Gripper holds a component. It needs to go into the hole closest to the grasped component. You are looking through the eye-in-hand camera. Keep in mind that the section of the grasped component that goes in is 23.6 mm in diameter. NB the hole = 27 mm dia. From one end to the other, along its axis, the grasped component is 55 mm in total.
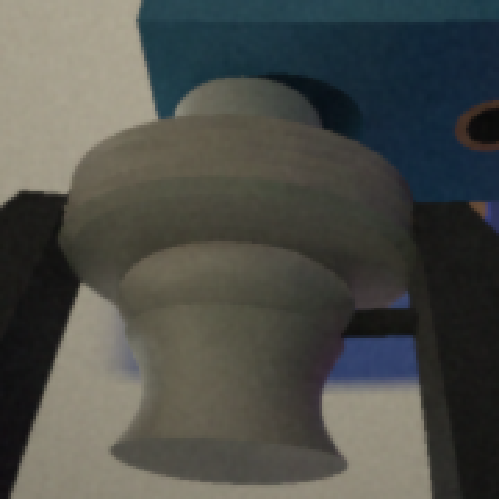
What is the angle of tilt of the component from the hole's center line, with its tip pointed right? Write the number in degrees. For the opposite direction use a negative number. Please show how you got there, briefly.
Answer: Tip at [247, 121]
50 mm back along its center line: [230, 427]
If it were straight, that would be at [224, 423]
The difference has a component of 5.9 px right
At about 8.13 px/mm, that's 5.9 / 8.13 = 0.7 mm
Its rear end leans asin(0.7 / 50) = 1° that way, so its tip points left
=> -1
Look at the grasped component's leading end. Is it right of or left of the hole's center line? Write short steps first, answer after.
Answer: Tip at [247, 121], hole at [282, 129]
Gap along the axis ≈ 0.6 mm
Pushed straight in, it lands at [247, 119]
Its miss has a component of 35.4 px left
Scale that way ≈ 6.17 px/mm
Offset = 35.4 / 6.17 = 5.7 mm
=> Left
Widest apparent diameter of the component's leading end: 139 px
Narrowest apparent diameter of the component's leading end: 83 px
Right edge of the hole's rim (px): [364, 134]
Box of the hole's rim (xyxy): [200, 74, 364, 176]
